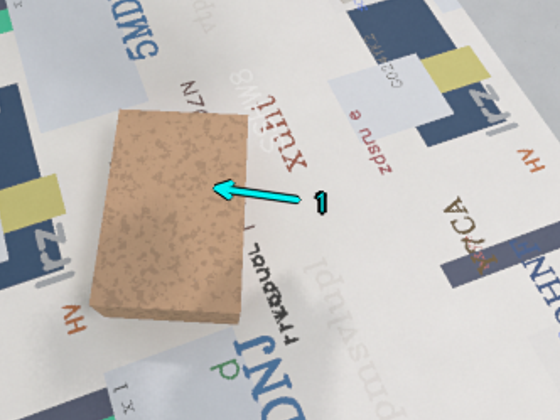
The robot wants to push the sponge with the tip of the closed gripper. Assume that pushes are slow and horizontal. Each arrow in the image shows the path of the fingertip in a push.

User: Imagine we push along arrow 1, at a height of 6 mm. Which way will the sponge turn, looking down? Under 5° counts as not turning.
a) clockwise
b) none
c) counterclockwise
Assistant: c
